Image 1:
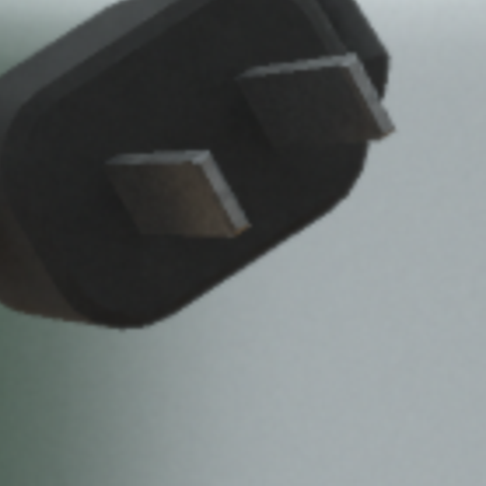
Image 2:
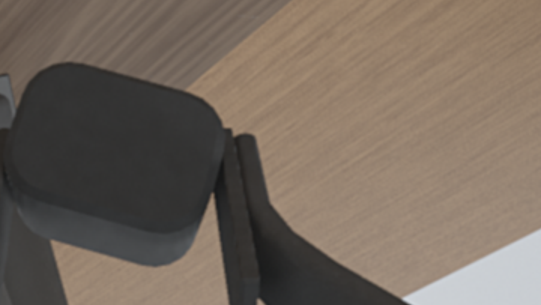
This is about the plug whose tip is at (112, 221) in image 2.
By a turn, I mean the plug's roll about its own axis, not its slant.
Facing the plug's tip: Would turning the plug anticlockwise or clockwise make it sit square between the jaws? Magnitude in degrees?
clockwise, 16°
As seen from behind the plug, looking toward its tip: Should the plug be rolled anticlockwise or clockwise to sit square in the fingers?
anticlockwise
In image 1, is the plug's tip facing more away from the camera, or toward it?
toward
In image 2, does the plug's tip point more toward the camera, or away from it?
away
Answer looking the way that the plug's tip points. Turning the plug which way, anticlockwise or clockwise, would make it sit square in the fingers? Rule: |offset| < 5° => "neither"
anticlockwise
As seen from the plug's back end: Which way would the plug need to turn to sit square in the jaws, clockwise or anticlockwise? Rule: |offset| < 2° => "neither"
anticlockwise
